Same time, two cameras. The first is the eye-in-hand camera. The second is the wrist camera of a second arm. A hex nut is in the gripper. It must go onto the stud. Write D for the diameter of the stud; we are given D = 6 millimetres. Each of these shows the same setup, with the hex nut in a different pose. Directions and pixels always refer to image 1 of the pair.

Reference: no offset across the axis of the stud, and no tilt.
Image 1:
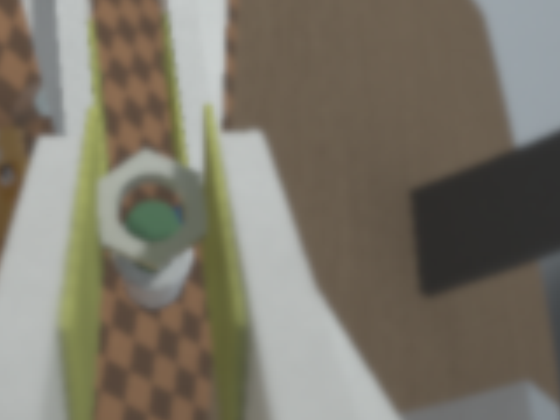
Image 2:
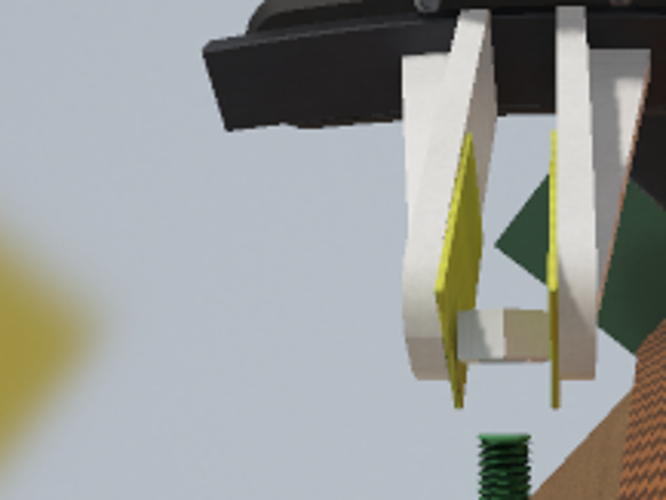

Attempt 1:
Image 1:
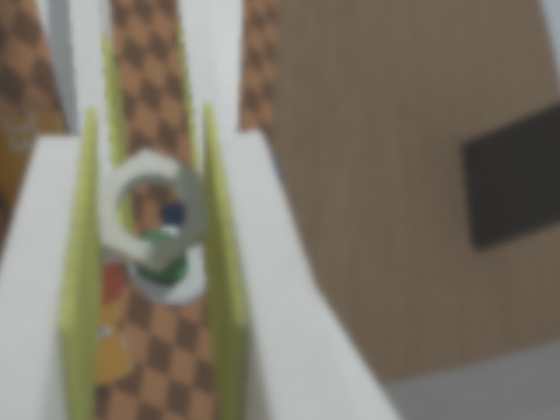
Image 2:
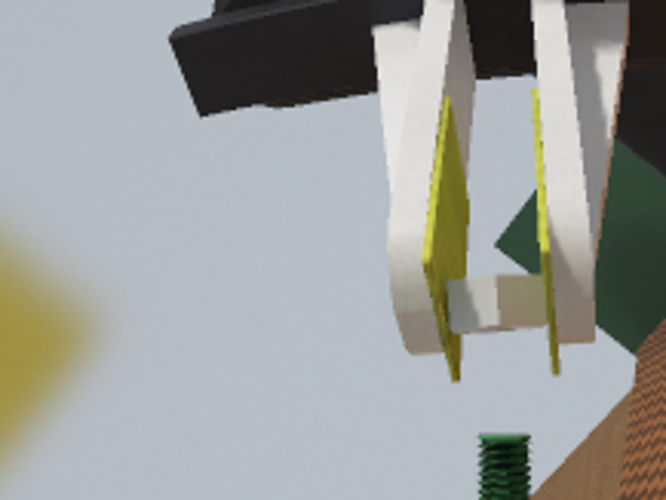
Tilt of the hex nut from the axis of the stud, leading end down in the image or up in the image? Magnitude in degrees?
Down, 3 degrees
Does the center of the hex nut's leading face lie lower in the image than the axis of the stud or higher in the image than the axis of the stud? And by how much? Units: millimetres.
Higher, 3 mm
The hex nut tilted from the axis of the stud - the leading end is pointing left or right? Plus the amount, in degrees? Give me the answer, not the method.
Left, 4 degrees

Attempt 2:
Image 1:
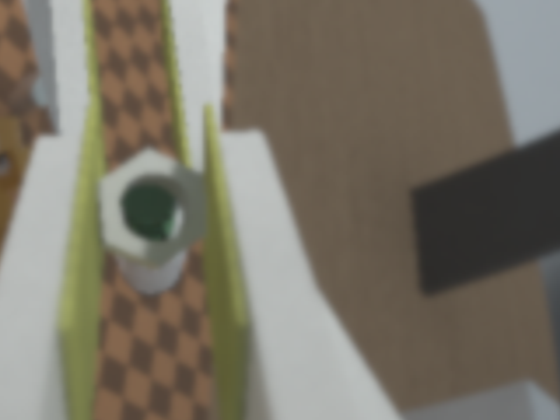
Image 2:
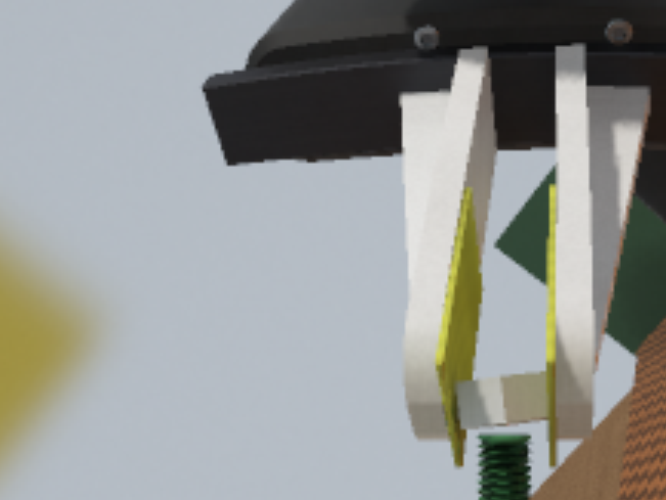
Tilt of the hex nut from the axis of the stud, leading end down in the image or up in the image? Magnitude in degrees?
0 degrees
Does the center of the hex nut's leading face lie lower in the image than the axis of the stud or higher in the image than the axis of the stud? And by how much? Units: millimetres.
Lower, 2 mm
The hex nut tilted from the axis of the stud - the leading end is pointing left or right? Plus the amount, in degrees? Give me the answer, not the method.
Left, 7 degrees

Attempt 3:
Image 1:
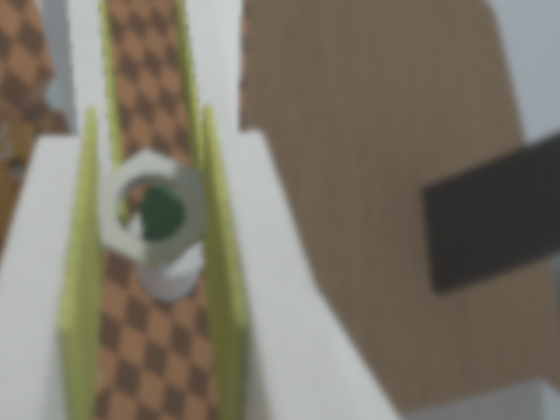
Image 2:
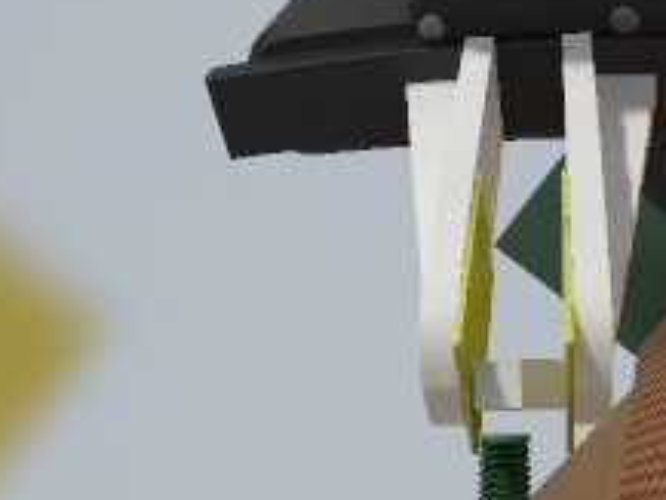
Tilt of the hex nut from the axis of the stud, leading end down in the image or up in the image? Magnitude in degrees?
0 degrees
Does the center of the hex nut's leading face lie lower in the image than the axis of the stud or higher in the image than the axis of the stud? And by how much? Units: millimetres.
Lower, 1 mm
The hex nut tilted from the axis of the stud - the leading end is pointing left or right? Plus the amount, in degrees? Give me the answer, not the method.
Left, 1 degree
